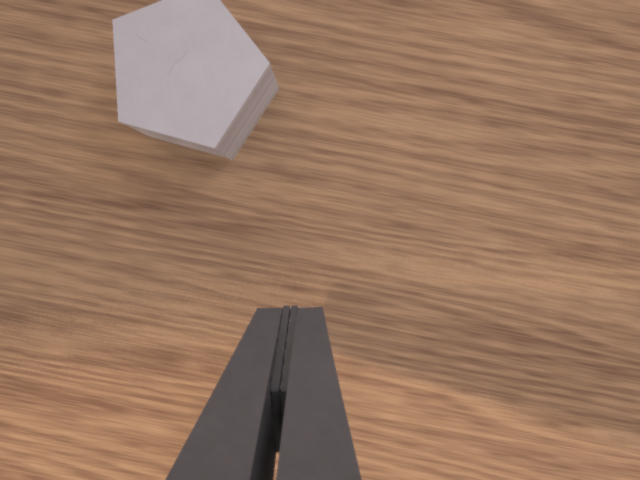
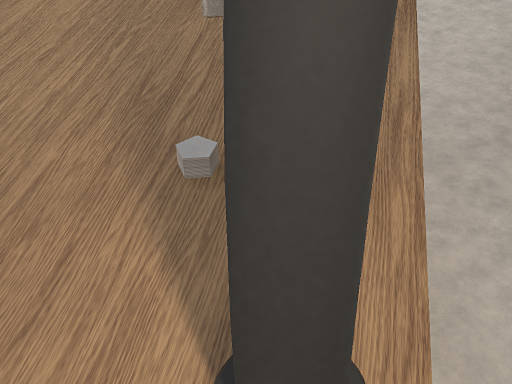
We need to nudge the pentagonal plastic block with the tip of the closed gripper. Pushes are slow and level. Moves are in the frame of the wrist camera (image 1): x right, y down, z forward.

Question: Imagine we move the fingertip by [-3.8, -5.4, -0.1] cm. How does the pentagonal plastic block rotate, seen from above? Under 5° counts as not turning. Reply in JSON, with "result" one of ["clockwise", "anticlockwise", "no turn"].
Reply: {"result": "clockwise"}

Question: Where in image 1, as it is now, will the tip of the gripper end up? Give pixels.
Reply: [138, 114]
